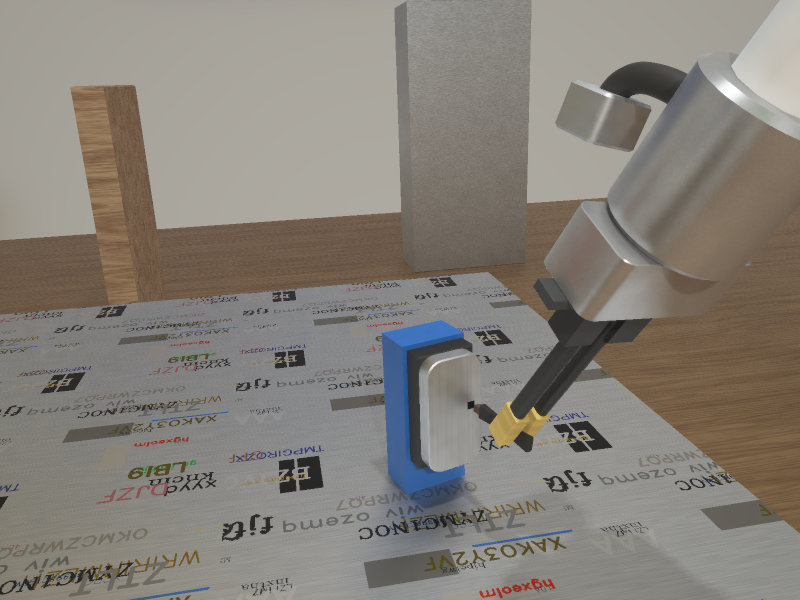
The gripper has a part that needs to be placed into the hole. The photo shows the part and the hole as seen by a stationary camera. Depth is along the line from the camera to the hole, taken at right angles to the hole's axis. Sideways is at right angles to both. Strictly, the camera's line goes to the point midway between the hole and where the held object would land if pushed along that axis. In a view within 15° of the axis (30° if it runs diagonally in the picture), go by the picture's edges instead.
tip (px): (475, 406)
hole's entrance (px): (470, 405)
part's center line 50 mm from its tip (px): (526, 442)
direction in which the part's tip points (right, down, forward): [-0.46, -0.26, 0.85]
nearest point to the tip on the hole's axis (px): (474, 407)
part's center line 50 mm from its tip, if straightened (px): (526, 442)
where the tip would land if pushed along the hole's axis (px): (472, 404)
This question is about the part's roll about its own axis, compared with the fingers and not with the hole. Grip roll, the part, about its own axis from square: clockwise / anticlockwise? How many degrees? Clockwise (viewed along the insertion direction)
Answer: Hard to tell from this view: probably between 19° clockwise and 24° anticlockwise. A closer look or another angle would help.
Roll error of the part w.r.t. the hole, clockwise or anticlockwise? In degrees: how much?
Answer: Unclear from this view: probably between 30° clockwise and 12° anticlockwise. A closer look or another angle would help.
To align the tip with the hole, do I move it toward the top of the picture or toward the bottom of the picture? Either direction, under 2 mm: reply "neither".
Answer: neither
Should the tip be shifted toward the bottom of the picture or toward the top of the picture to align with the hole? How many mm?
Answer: down, 0.9 mm
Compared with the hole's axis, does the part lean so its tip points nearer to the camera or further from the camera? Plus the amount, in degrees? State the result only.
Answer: 0°
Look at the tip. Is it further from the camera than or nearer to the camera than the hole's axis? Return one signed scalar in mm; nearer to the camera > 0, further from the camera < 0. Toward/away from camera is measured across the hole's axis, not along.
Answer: -0.7
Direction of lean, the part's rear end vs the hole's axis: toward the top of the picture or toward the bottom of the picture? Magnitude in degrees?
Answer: 0°
